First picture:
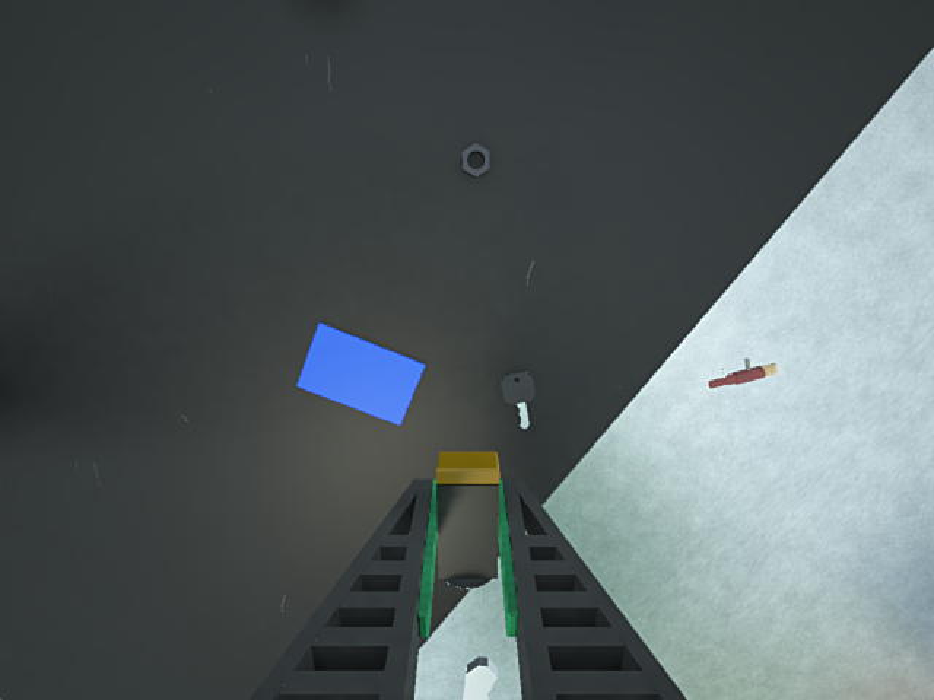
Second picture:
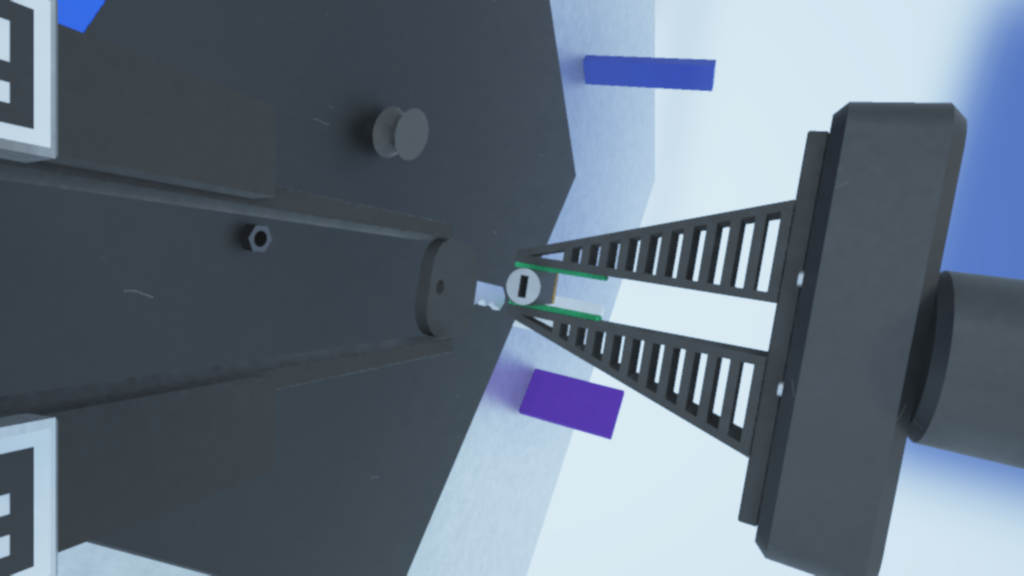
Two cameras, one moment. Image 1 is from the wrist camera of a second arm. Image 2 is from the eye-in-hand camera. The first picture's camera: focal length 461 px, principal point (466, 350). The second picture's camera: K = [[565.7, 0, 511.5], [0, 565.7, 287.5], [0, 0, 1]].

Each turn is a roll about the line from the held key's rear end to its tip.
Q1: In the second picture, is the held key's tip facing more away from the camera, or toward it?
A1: Away

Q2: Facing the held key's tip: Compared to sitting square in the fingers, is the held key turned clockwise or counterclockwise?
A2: Counterclockwise
